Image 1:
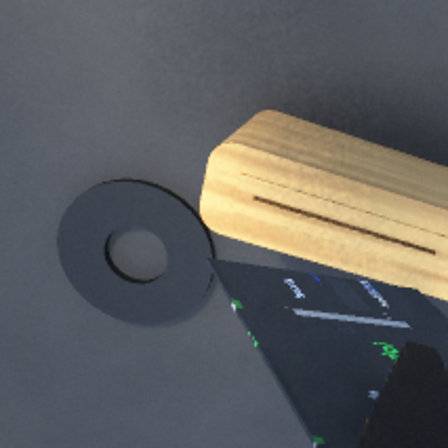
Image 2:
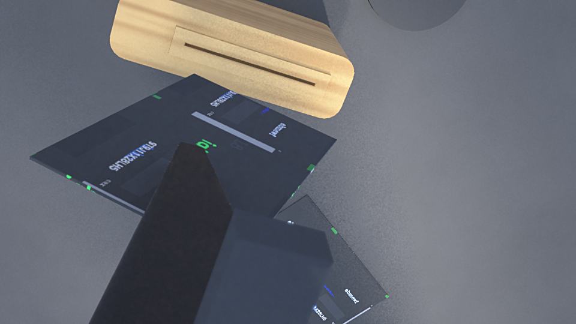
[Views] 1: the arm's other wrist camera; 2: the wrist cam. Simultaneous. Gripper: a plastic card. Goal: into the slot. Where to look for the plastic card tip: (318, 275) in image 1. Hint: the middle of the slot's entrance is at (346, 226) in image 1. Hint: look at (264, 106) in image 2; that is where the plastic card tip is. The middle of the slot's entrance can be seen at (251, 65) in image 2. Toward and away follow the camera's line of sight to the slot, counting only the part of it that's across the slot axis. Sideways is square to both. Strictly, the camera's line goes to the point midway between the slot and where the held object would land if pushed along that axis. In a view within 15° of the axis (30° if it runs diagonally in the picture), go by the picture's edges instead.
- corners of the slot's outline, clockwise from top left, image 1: (258, 197), (432, 250), (431, 254), (257, 201)
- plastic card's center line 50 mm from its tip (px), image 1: (390, 362)
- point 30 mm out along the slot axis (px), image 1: (334, 257)
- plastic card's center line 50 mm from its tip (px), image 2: (199, 155)
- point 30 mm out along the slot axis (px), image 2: (255, 89)
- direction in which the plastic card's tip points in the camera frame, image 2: [0.31, -0.34, 0.89]
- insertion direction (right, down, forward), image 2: [-0.10, -0.42, 0.90]
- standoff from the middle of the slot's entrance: 45.9 mm
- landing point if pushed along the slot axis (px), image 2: (256, 66)
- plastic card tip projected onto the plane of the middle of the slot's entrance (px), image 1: (339, 224)
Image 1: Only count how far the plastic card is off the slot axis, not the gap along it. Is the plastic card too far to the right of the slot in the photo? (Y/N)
N
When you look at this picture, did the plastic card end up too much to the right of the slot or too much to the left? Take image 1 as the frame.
left
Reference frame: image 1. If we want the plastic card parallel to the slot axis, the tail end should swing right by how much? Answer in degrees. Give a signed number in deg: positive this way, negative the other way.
-23
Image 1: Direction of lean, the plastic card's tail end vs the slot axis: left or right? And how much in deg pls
right, 23°
